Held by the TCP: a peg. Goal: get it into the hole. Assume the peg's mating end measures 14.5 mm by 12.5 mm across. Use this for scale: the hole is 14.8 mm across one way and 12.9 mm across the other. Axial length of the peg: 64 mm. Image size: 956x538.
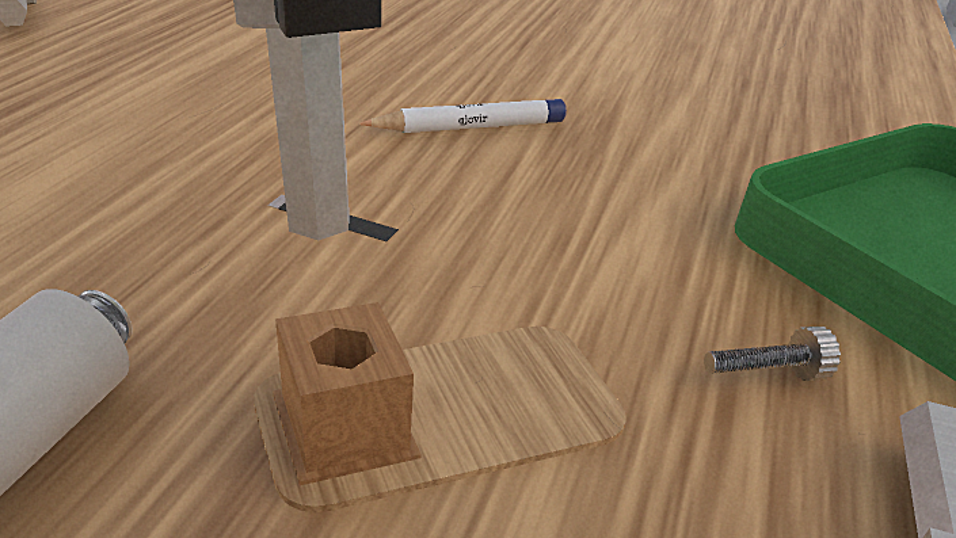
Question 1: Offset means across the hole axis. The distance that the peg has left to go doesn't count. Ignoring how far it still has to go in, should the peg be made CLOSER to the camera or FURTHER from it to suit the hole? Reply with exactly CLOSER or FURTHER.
CLOSER
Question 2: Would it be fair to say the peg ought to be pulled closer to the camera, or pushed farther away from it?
pulled
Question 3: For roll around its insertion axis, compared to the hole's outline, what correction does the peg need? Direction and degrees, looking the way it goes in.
Counterclockwise 15.7°
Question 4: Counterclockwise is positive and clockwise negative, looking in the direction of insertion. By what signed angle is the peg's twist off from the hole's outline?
-15.7°
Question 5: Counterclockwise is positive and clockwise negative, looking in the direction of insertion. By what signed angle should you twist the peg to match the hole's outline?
+15.7°
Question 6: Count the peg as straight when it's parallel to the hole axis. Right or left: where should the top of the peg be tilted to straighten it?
right
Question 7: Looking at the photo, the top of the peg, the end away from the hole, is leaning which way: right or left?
left
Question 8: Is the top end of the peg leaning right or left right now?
Left
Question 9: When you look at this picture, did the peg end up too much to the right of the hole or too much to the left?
left
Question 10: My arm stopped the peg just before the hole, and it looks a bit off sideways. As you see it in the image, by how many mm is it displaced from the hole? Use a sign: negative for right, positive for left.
+4 mm
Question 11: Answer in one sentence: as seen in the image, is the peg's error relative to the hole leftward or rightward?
Its error is leftward.
